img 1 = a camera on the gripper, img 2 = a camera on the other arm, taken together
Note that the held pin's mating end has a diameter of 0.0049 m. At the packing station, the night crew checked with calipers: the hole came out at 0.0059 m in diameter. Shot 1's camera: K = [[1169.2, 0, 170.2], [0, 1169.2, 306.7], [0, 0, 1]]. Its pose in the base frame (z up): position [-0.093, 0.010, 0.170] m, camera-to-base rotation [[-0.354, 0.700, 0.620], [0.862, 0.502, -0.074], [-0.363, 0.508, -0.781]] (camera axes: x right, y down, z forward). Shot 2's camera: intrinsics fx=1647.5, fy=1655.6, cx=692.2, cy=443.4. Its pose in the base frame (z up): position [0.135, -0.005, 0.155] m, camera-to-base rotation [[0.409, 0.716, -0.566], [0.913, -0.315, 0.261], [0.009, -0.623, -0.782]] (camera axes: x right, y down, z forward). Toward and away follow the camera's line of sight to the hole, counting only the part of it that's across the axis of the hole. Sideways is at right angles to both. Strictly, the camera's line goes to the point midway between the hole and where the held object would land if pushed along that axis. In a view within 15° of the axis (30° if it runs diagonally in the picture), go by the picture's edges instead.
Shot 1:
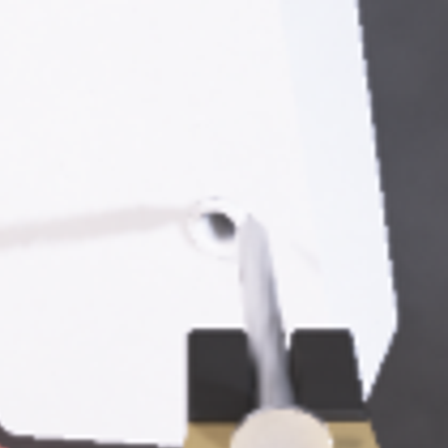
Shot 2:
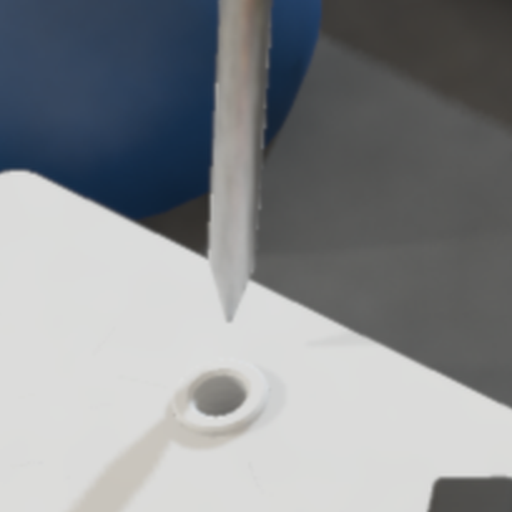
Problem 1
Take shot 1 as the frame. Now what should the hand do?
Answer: Tilt the held pin's back end 16° left and 15° farther from the camera, pivoting on its tip. Shift the held pin 2.6 mm left and 7.3 mm farther from the camera. Then push it straight in.

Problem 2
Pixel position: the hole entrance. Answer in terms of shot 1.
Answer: [217, 230]

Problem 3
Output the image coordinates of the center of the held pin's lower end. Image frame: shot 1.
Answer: [249, 215]

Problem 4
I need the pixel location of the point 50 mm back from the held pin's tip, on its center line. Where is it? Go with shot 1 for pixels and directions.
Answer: [273, 395]

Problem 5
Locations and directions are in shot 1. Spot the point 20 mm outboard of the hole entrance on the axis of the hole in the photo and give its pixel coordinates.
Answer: [171, 294]

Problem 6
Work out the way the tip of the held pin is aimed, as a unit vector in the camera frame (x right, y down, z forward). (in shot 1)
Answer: [0.00, -0.47, 0.88]

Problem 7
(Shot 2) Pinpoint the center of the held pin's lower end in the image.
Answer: [229, 321]

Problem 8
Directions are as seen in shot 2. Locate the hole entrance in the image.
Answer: [219, 392]

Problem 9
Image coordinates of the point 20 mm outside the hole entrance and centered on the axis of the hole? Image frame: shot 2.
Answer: [175, 260]

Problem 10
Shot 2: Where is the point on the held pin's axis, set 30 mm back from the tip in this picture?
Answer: [243, 60]

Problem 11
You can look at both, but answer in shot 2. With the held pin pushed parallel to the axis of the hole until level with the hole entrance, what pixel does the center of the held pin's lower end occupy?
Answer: [234, 338]

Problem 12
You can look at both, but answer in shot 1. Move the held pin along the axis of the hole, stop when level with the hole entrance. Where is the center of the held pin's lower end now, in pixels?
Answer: [254, 207]
